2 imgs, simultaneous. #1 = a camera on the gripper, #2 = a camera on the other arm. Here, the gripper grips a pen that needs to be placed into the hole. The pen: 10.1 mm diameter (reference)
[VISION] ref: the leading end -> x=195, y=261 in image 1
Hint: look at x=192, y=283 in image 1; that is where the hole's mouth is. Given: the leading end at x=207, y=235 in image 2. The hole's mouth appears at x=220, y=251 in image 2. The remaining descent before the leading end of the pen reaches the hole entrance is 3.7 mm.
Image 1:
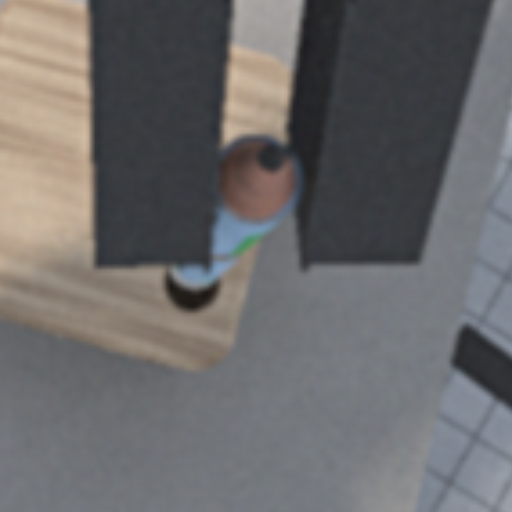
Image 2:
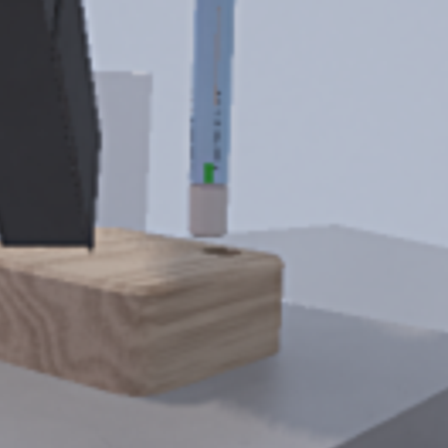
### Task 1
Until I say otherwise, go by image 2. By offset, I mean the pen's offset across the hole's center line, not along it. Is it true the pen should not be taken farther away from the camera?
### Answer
Yes
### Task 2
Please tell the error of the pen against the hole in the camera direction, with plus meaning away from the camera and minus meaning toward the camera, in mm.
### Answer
+2 mm
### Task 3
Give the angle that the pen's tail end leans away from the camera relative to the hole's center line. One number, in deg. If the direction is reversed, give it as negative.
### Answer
0
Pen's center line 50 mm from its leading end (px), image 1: x=213, y=236
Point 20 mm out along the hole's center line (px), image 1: x=199, y=277
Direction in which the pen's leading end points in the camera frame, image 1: [-0.01, 0.14, 0.99]
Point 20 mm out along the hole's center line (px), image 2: x=224, y=173
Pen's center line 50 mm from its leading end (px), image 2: x=213, y=37
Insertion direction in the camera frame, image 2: [-0.05, 0.99, 0.10]
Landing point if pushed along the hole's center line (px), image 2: x=206, y=249
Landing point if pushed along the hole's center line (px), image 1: x=193, y=262
